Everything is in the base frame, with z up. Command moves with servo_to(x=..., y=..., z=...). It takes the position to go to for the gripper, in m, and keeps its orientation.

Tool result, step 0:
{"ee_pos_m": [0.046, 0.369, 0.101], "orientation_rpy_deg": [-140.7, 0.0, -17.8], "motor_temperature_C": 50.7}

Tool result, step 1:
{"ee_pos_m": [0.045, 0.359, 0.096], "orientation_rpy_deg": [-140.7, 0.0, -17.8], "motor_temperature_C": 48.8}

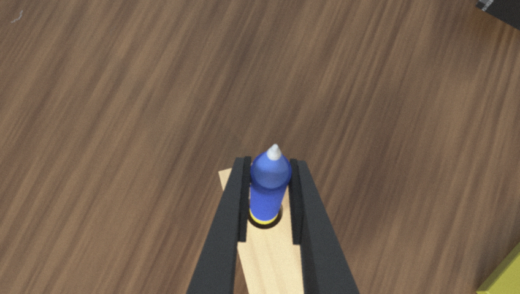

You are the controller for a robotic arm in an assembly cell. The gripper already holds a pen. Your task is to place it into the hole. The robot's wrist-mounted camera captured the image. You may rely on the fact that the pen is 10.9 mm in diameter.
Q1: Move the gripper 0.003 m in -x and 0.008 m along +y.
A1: servo_to(x=0.042, y=0.367, z=0.096)
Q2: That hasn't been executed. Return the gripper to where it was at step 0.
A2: servo_to(x=0.046, y=0.369, z=0.101)
